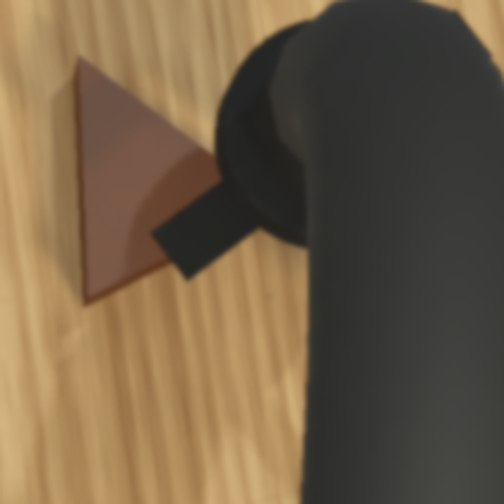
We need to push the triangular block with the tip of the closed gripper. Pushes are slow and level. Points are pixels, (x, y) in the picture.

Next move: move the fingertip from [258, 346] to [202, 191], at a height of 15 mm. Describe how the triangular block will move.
It slides, and turns counterclockwise by about 25° (seen from above).
